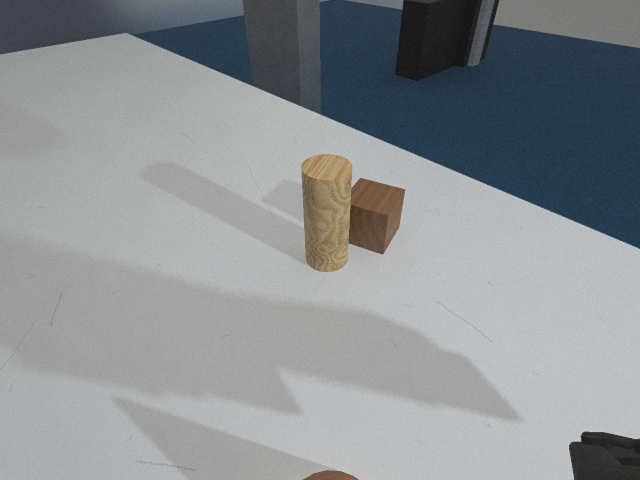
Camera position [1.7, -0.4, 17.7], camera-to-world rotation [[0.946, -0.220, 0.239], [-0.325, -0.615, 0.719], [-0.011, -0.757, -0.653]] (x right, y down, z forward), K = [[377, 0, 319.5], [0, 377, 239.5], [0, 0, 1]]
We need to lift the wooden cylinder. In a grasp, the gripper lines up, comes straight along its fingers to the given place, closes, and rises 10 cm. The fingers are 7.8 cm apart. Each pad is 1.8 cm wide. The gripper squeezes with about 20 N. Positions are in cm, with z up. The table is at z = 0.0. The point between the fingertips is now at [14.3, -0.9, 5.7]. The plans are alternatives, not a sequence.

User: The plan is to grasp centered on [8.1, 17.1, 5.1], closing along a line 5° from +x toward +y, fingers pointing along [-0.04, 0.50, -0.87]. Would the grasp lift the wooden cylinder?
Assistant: Yes.

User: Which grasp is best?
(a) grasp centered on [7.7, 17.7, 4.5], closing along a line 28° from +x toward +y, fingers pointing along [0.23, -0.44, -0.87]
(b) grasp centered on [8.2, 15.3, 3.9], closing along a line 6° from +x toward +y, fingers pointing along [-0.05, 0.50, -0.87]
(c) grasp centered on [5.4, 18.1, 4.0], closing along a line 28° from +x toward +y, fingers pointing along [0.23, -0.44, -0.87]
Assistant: (a)

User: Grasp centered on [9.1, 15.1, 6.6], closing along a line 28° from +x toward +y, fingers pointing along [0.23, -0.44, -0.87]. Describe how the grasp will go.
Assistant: It slips out as the fingers close.

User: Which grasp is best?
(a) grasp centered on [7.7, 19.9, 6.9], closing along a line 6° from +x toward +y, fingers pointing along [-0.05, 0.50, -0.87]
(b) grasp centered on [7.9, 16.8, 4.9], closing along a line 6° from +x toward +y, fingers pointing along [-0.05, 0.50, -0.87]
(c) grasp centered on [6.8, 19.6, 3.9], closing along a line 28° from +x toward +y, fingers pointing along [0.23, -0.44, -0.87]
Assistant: (b)

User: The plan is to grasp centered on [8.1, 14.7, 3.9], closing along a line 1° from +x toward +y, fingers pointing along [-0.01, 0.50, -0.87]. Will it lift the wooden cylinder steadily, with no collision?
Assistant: No

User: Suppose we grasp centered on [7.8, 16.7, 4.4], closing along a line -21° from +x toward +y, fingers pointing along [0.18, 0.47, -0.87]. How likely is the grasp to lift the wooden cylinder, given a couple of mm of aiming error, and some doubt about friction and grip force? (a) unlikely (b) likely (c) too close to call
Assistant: b

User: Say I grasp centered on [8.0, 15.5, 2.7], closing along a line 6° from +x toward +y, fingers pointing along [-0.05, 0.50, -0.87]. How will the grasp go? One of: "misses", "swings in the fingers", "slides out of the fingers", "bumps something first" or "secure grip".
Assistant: bumps something first

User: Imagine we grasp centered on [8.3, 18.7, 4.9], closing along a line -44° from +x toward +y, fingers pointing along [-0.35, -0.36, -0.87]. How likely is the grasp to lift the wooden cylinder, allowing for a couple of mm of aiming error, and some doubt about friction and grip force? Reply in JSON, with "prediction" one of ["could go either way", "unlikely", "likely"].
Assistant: {"prediction": "could go either way"}
